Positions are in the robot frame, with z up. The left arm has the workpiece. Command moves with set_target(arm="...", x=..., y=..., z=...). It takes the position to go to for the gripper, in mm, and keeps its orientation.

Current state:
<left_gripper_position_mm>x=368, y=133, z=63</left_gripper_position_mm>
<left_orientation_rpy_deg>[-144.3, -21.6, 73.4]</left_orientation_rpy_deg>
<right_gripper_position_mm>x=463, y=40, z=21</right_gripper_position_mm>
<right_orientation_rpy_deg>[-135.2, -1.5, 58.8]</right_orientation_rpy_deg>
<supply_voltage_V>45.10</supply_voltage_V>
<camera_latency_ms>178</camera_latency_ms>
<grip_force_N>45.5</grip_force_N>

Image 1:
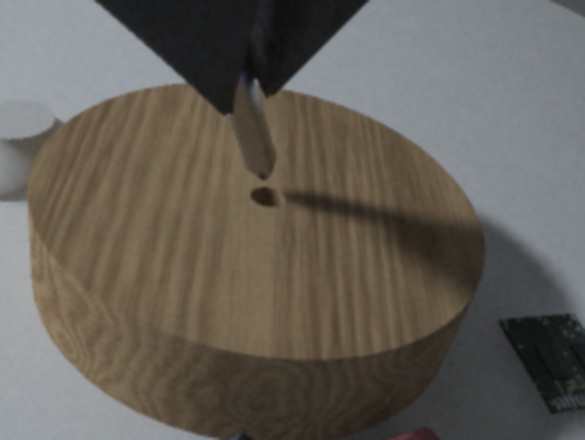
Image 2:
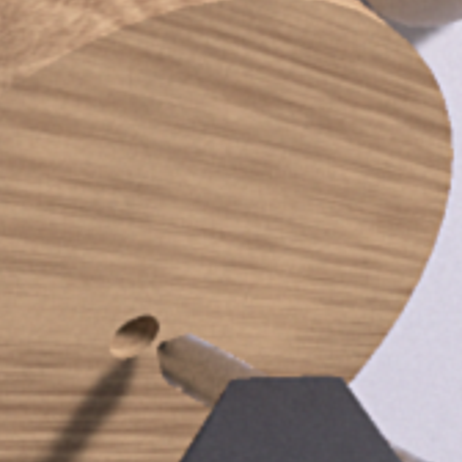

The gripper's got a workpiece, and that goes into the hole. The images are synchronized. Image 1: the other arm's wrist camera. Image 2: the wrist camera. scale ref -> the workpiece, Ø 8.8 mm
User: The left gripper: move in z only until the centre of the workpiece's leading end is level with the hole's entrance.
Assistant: set_target(arm="left", x=368, y=133, z=58)
